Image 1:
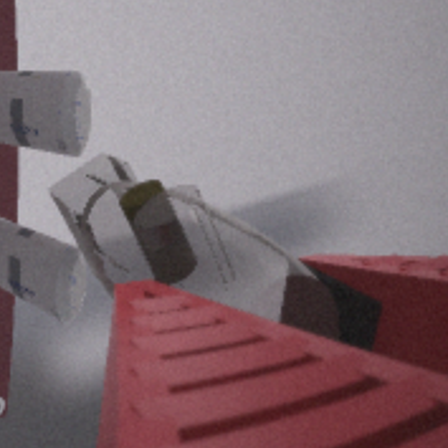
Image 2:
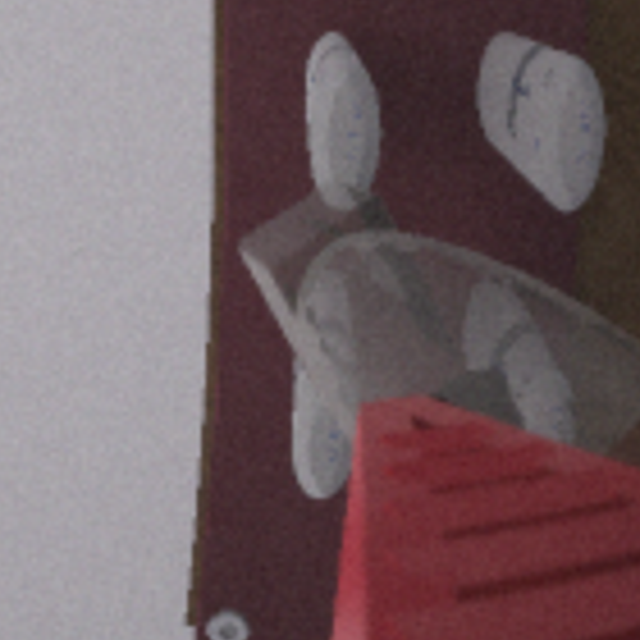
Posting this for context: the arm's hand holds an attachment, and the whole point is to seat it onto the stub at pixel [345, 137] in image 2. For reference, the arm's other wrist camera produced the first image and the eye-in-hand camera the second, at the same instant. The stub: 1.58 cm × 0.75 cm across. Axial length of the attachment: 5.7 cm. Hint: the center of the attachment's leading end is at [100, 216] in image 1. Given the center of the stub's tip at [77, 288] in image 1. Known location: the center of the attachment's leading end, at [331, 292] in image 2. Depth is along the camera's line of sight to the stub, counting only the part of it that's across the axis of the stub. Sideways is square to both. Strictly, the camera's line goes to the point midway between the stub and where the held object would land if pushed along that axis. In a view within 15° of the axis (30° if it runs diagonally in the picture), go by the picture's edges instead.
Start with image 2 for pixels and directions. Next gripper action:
Tilt the attachment's tail end 19.6° to the left, pivoting on its leading end. Roll it 30.4° clockwise, as seen from its tail end. Shift the attachment 0.015 m toward the top of the picture. Then guide it straight on.
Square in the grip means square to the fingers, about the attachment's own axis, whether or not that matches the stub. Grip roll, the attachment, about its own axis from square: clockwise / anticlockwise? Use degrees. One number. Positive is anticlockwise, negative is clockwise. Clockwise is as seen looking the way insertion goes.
30.4
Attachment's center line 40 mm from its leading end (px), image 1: [210, 295]
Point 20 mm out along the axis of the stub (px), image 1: [149, 322]
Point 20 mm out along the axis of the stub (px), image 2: [355, 174]
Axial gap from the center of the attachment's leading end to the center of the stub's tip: 0.004 m
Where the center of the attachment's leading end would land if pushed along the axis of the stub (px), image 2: [330, 280]
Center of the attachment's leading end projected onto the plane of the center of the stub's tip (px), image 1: [85, 211]
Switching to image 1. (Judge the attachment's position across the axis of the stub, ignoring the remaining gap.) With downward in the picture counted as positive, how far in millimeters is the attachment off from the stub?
-14 mm
